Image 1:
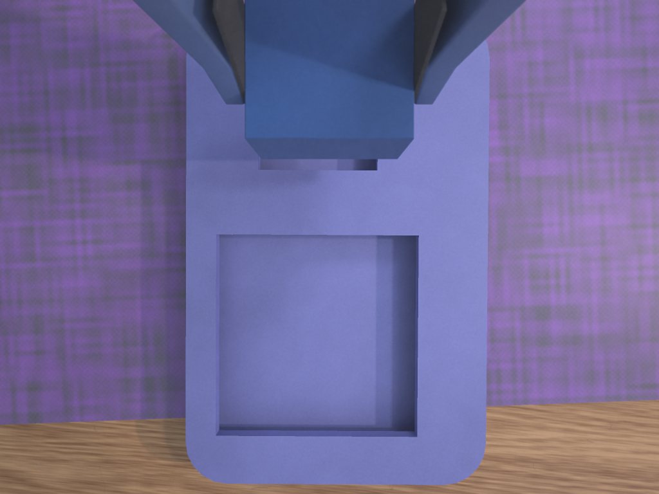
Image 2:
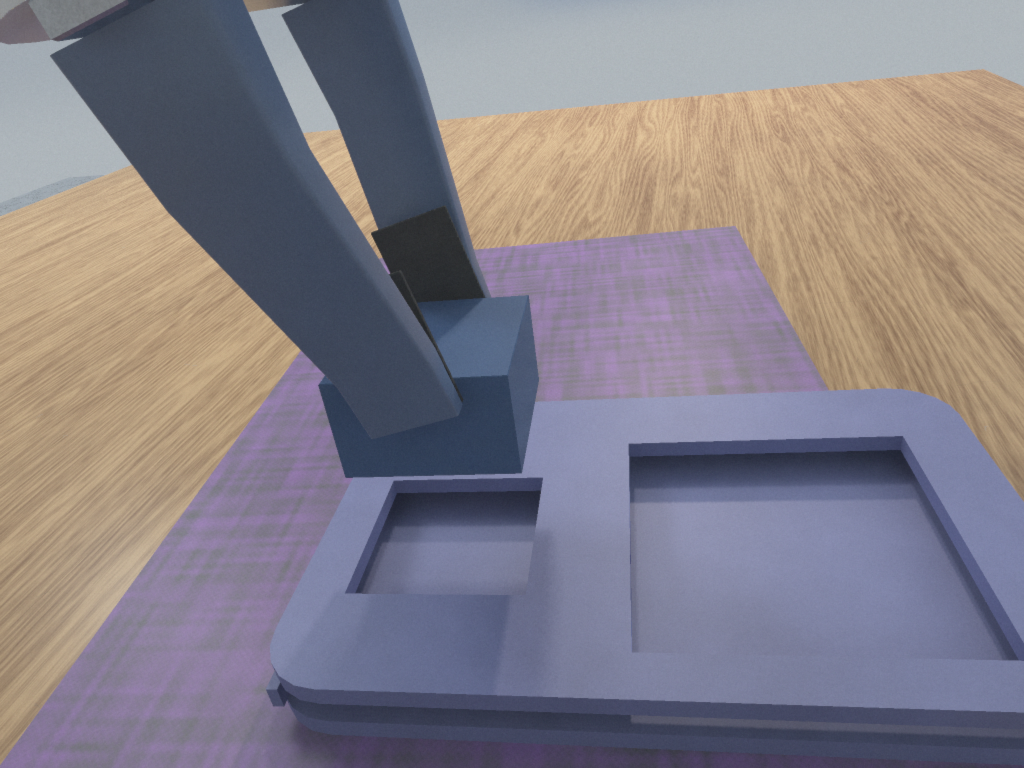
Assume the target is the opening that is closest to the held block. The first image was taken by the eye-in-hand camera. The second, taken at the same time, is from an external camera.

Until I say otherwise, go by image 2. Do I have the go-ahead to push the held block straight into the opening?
Not yet. Move the held block 5.6 mm left and 3.2 mm toward the camera. Then guide it straight in.

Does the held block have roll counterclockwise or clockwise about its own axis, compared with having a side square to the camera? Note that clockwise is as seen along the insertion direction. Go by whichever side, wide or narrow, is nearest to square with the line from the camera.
Clockwise
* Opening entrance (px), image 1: (318, 110)
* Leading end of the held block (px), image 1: (329, 91)
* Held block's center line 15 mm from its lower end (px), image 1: (329, 72)
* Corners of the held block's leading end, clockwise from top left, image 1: (261, 22), (397, 22), (397, 159), (261, 159)
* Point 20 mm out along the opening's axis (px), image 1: (316, 93)
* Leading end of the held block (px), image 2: (449, 425)
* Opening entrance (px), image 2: (451, 530)
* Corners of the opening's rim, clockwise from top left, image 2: (393, 480), (543, 477), (525, 595), (344, 593)
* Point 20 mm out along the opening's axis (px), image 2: (440, 477)
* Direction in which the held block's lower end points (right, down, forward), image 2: [0.12, 0.86, 0.49]
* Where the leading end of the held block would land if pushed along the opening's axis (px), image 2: (468, 520)
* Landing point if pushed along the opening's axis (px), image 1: (329, 120)

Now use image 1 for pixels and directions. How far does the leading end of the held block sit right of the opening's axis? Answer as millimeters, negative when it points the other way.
4.6
